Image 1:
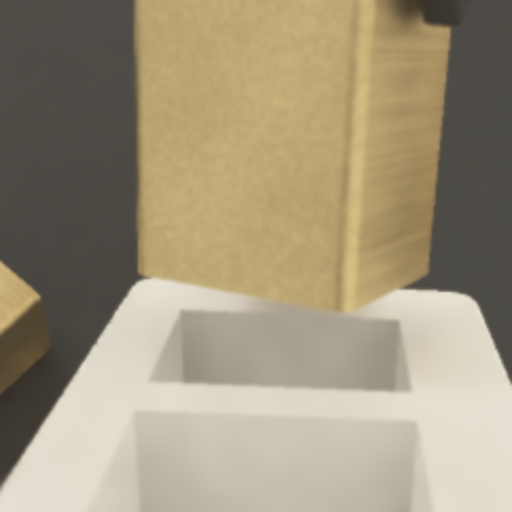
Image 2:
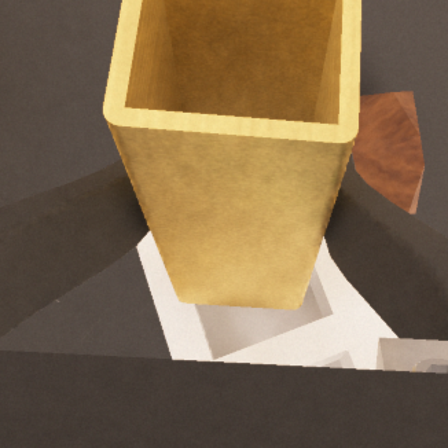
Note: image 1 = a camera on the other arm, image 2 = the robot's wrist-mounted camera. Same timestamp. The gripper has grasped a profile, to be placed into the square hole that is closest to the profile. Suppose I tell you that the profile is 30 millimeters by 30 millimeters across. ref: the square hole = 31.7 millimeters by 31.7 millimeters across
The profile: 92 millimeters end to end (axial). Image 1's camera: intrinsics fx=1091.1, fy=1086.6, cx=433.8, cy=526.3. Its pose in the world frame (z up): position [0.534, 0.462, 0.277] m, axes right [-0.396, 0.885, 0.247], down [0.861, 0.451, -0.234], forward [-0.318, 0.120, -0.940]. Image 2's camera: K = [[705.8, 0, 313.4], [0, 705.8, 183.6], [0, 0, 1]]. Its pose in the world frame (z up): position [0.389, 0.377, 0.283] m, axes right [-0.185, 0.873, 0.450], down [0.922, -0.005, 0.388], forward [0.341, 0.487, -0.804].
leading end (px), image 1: (290, 272)
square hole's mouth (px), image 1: (286, 347)
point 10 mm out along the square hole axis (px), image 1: (287, 273)
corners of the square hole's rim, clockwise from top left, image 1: (180, 309), (399, 319), (412, 392), (147, 382)
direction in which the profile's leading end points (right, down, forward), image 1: [-0.10, 0.90, 0.42]
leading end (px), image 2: (244, 246)
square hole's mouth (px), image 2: (252, 277)
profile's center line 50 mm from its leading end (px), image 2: (243, 163)
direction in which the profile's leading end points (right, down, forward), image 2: [-0.09, 0.38, 0.92]
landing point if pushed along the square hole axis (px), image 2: (244, 255)
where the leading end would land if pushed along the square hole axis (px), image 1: (289, 333)
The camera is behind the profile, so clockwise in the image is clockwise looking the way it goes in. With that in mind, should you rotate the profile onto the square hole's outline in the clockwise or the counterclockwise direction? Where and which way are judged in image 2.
Rotate it in the counterclockwise direction.
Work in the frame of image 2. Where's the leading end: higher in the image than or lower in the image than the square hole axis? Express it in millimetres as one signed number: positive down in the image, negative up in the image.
-6
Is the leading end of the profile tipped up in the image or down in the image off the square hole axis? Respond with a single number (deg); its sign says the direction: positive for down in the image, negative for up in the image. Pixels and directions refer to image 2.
+2
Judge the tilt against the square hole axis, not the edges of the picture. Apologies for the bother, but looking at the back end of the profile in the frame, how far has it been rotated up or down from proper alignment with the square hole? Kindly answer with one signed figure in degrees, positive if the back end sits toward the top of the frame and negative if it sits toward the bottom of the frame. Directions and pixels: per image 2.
+2°
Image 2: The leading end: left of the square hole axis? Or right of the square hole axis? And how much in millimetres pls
left, 2 mm
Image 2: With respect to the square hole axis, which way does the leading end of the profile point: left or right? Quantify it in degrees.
left, 1°
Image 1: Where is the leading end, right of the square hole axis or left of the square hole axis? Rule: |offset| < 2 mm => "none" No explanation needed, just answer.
none
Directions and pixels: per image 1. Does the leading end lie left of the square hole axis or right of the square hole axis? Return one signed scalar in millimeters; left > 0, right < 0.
0
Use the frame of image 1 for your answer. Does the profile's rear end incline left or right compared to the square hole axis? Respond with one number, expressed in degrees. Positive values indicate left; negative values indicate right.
-2
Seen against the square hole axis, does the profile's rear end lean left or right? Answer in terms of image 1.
right
